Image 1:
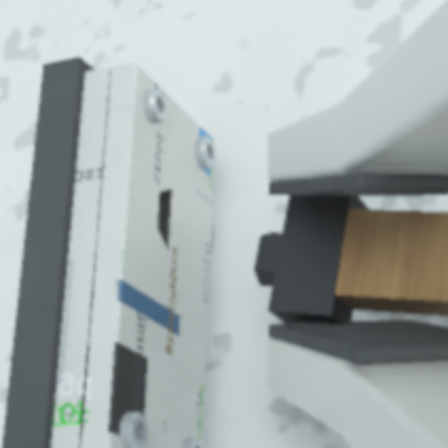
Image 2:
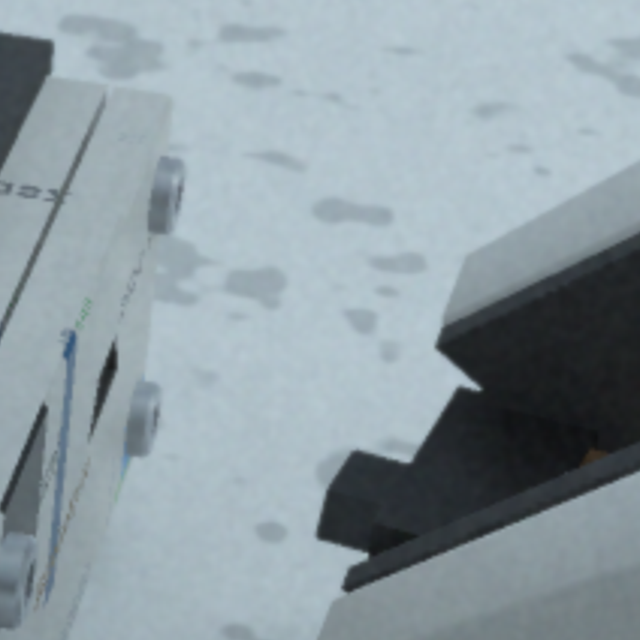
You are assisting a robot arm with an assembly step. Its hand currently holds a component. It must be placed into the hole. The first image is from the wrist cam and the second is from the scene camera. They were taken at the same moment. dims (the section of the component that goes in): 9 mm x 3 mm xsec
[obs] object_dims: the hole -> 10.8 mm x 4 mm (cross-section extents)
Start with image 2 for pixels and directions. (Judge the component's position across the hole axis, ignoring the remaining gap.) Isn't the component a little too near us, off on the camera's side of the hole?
Yes

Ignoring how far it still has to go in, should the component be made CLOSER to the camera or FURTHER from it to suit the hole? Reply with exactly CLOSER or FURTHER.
FURTHER

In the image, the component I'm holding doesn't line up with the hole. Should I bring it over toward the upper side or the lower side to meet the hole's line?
upper

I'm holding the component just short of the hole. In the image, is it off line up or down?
down

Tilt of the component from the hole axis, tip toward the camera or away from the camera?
Away

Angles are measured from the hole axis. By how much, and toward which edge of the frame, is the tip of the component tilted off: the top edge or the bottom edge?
6° toward the top edge
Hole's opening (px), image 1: [164, 214]
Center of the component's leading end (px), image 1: [260, 255]
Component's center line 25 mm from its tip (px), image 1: [412, 262]
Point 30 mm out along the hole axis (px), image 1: [335, 188]
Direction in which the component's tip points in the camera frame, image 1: [-0.93, -0.03, 0.37]
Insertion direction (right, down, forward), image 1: [-0.94, 0.14, 0.32]
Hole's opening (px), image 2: [105, 381]
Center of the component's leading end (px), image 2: [337, 487]
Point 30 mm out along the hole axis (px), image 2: [532, 452]
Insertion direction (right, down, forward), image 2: [-0.98, -0.15, 0.10]
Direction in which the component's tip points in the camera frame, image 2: [-0.94, -0.23, 0.26]
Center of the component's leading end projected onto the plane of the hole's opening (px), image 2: [79, 444]
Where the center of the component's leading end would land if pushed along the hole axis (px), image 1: [160, 269]
